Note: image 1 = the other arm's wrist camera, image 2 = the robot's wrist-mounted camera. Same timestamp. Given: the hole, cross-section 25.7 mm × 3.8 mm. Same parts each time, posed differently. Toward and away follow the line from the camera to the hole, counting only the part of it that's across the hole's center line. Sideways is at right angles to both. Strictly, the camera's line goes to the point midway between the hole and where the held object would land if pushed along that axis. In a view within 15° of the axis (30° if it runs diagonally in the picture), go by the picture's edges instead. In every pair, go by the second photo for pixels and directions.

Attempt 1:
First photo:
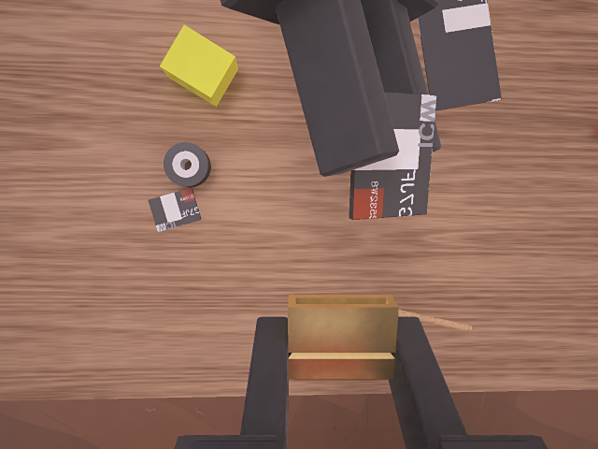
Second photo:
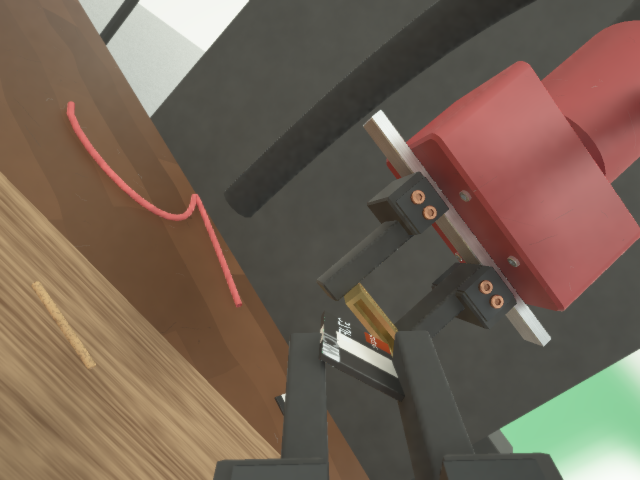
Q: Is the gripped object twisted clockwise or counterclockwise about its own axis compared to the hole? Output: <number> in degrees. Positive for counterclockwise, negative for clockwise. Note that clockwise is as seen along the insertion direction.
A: +23
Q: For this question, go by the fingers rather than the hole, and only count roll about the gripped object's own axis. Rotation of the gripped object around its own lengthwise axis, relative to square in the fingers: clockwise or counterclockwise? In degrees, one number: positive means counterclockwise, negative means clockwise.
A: -30
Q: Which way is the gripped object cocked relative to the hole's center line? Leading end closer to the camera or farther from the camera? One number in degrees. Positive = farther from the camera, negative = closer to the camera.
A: 0
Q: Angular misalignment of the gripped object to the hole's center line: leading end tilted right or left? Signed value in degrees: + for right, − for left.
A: +2
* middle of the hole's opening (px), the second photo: x=377, y=326
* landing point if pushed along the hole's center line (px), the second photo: x=348, y=308

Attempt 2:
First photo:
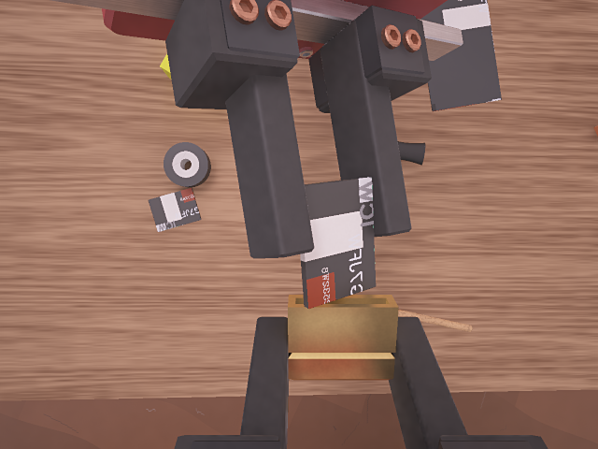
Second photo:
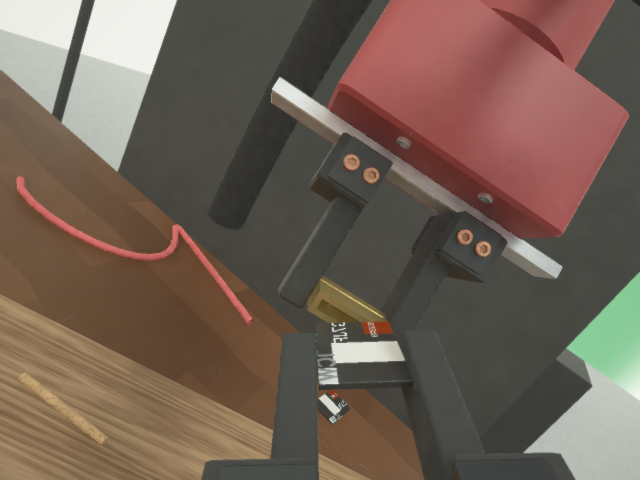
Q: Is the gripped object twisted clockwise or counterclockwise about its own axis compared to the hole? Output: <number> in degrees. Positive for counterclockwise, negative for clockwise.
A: +33
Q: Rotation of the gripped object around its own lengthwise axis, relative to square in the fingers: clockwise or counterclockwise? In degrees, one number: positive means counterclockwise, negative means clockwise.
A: 0
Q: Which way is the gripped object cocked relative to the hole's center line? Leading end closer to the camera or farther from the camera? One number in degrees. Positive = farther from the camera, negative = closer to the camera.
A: -6
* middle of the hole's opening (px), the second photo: x=351, y=323
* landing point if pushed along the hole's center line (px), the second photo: x=351, y=323

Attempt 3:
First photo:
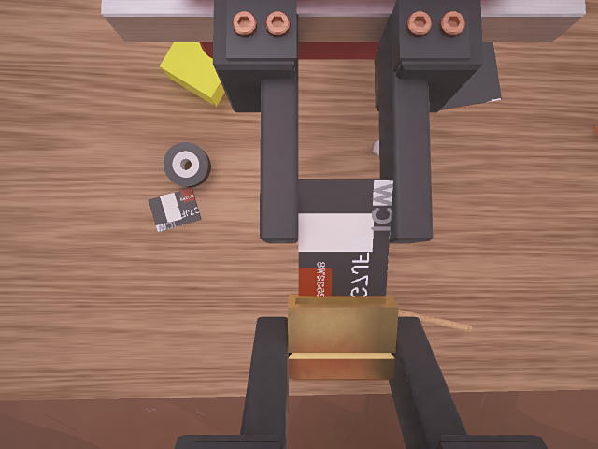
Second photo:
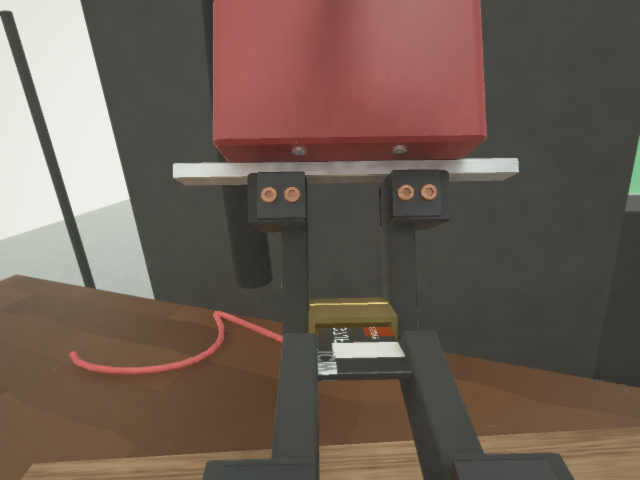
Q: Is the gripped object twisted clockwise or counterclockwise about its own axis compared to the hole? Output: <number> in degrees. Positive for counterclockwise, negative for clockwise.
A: 0
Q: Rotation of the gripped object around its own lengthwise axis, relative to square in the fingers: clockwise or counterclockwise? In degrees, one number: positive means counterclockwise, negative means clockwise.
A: 0
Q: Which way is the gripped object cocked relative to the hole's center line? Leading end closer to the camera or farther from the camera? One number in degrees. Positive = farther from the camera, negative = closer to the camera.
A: 0
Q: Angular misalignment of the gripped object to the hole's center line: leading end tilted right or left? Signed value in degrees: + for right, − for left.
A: 0
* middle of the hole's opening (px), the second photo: x=353, y=328
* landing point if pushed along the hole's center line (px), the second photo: x=353, y=328

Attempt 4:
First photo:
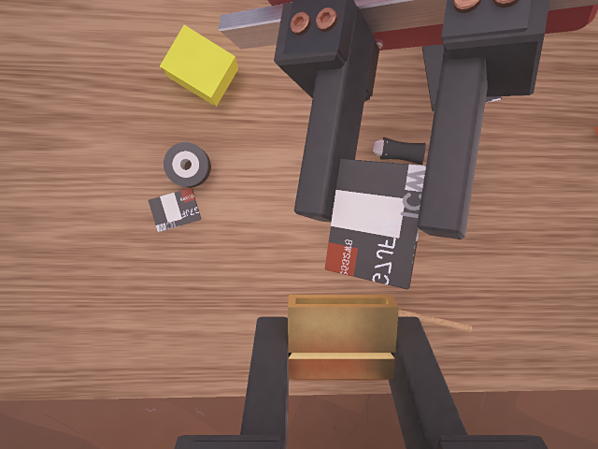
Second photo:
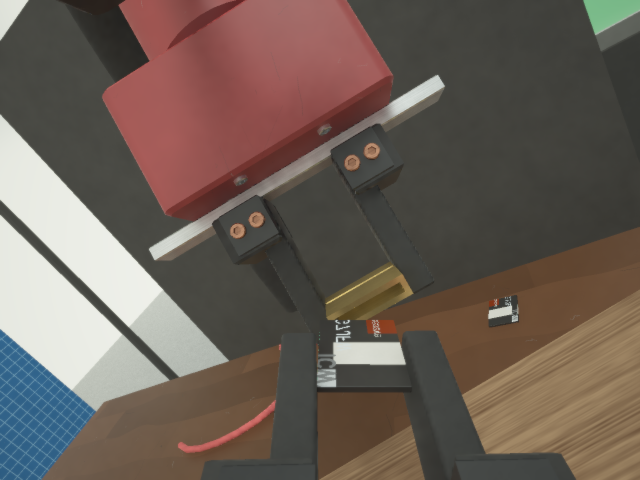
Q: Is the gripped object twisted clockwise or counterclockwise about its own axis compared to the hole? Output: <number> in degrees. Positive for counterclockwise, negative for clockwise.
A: -30
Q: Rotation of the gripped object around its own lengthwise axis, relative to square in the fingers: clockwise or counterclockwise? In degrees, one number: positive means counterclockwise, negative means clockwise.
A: 0
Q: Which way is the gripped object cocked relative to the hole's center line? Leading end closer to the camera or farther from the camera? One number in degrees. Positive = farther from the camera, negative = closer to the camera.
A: -10
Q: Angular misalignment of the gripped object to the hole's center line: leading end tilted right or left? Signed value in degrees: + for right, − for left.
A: +6
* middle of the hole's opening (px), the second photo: x=369, y=305
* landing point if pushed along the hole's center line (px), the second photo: x=354, y=316

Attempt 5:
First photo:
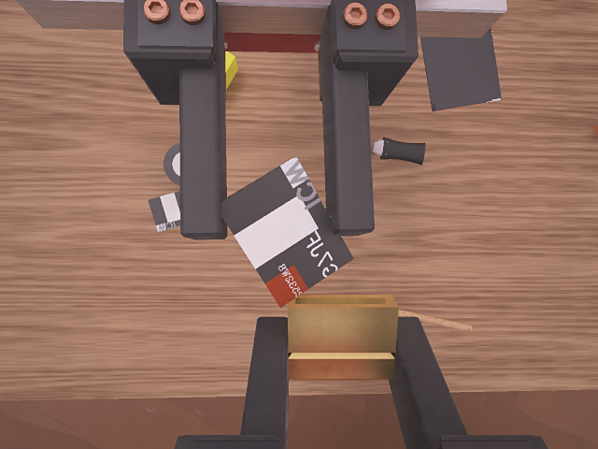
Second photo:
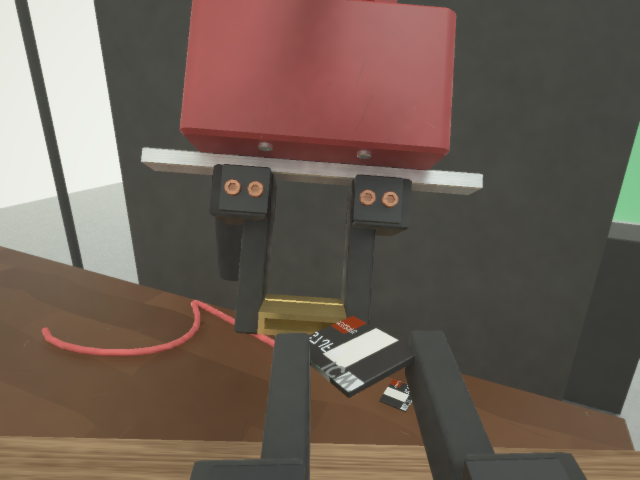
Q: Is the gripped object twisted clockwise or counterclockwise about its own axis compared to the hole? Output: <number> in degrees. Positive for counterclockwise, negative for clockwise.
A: +16
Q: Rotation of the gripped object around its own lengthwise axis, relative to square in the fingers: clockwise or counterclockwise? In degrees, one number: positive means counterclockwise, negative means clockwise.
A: +10
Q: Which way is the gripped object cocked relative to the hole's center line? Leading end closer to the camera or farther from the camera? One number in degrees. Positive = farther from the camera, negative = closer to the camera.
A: -1
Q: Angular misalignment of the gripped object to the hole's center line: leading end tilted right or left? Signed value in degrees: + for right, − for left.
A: -30
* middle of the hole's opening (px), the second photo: x=301, y=326
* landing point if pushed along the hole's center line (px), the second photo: x=322, y=325
